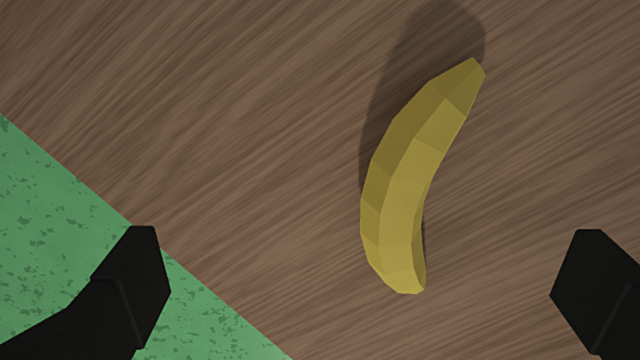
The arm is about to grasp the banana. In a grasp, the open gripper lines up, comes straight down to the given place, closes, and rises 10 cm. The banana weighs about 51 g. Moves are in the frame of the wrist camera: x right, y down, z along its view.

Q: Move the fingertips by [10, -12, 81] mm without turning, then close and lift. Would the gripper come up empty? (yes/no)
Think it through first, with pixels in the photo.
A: Open fingertips: [255, 199] and [472, 201]
Their height above the table: 3 mm
Way in: clear.
The fingers overlap it by 22 mm from their tips.
Width at the pads: 29 mm
Once gripped, the pads press on it about 5° from head-on.
Weight: about 51 g
Center of mass: [405, 199], 7 mm horizontally from the middle of where it's gripped
The pads can hold that.
Answer: no

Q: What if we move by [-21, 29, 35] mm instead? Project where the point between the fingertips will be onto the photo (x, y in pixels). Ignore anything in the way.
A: [292, 321]

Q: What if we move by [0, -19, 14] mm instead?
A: [356, 191]

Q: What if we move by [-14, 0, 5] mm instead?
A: [310, 257]
